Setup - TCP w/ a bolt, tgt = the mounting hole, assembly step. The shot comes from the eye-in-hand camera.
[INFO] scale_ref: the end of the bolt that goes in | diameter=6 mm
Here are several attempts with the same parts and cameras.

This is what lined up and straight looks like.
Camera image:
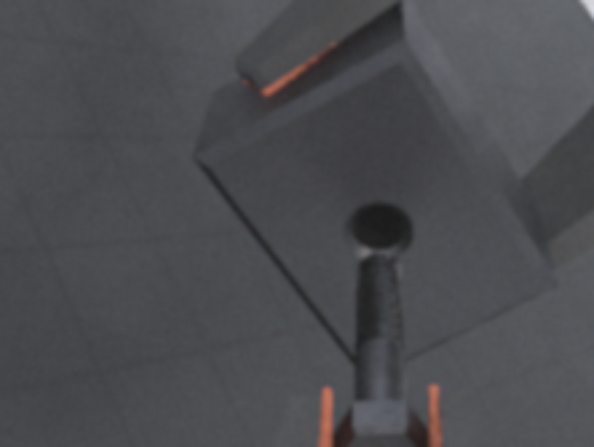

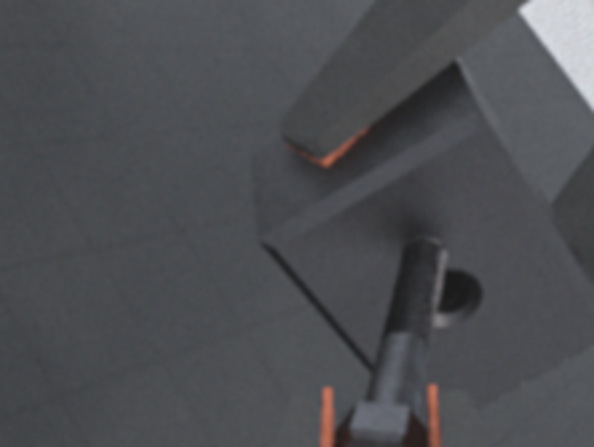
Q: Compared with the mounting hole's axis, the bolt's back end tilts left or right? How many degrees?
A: 17.6 deg left
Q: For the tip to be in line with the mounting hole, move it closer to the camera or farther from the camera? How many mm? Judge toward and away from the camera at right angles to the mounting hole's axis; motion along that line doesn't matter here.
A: 9.4 mm farther
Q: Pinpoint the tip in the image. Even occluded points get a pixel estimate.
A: (425, 253)
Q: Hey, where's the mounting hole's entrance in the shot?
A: (447, 298)

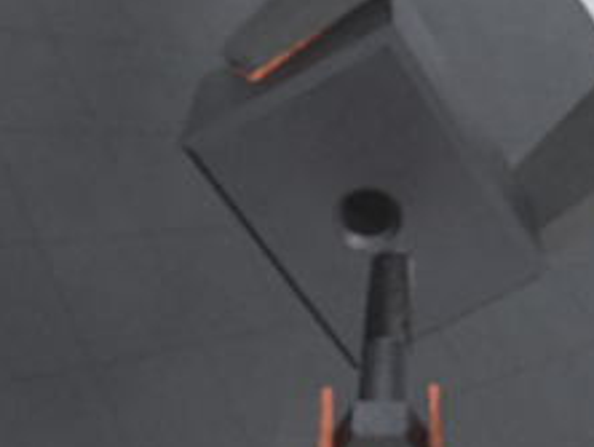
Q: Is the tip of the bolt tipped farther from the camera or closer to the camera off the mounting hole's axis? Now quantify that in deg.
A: 1.2 deg closer
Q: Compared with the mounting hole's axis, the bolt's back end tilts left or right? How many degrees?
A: 2.8 deg left
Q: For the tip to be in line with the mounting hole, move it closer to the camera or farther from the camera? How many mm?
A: 1.9 mm closer
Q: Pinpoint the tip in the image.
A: (391, 265)
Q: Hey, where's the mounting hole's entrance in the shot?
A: (367, 218)

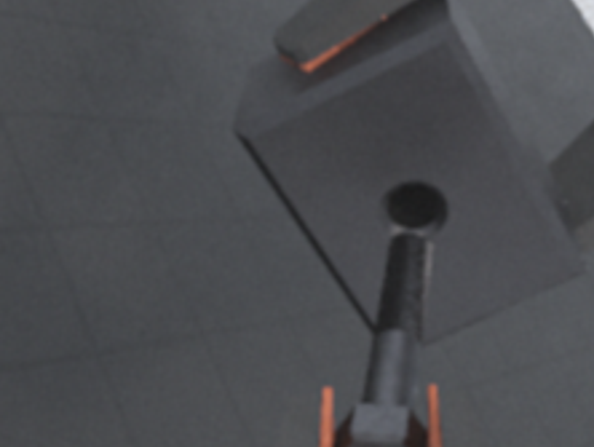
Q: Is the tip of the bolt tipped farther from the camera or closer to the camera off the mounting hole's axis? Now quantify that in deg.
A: 6.5 deg closer
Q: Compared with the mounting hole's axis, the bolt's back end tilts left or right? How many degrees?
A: 7.5 deg left
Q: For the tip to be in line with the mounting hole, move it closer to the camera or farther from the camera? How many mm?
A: 1.3 mm farther
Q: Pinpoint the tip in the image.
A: (411, 246)
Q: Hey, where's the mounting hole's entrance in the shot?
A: (413, 211)

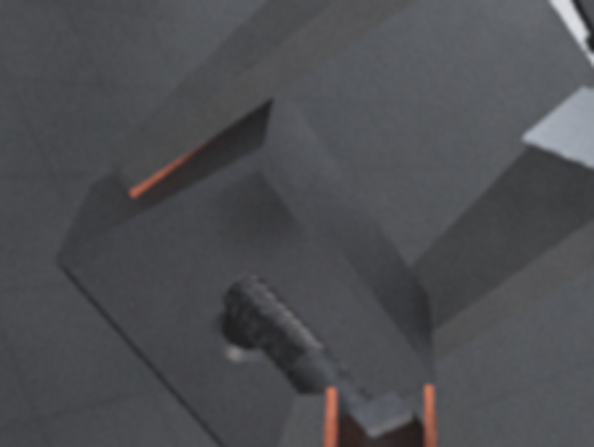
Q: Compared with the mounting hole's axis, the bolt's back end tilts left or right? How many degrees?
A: 29.8 deg right
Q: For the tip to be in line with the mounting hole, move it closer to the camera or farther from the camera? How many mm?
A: 12.2 mm farther
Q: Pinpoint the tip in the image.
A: (243, 292)
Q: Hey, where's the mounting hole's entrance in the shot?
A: (247, 333)

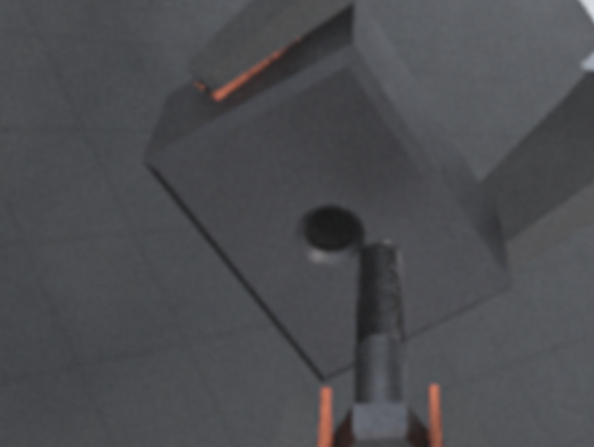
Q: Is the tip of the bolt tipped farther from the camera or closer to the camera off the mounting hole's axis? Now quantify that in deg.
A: 2.8 deg closer
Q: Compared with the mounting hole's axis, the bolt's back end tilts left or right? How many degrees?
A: 0.1 deg left
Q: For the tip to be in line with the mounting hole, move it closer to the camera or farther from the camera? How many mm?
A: 3.0 mm farther
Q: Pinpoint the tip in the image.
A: (380, 257)
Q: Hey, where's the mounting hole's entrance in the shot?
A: (330, 235)

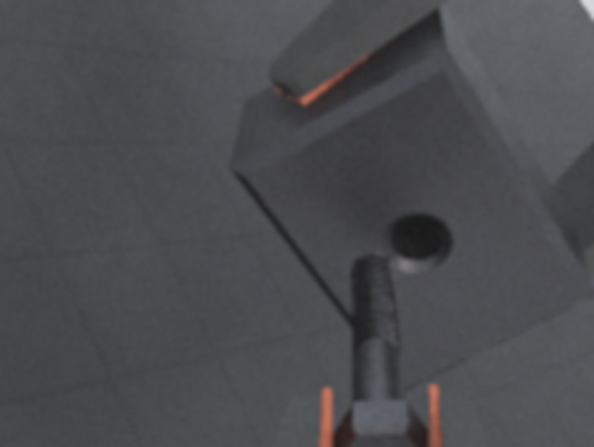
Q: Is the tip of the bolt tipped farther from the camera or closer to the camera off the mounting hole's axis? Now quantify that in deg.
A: 0.0 deg
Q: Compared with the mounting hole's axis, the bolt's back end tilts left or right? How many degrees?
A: 0.9 deg right
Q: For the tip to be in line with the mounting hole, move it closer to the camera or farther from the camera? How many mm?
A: 0.3 mm farther
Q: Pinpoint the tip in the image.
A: (373, 269)
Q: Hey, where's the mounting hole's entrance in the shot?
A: (417, 243)

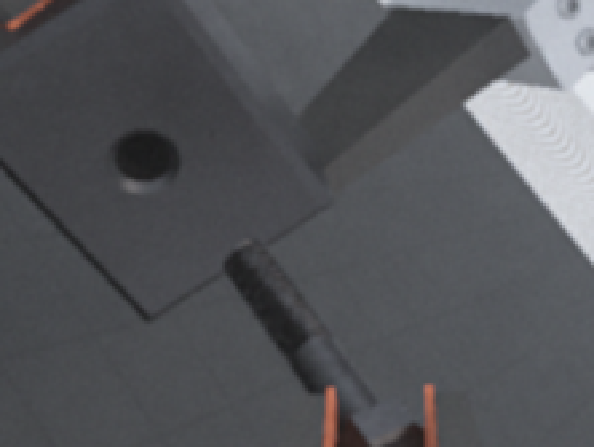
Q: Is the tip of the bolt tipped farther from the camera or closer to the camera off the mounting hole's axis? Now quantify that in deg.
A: 10.6 deg closer
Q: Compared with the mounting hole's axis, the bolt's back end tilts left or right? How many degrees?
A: 18.9 deg right
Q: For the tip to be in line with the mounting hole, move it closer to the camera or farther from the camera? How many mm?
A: 4.6 mm closer
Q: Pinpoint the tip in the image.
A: (244, 258)
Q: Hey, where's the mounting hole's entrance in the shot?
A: (143, 162)
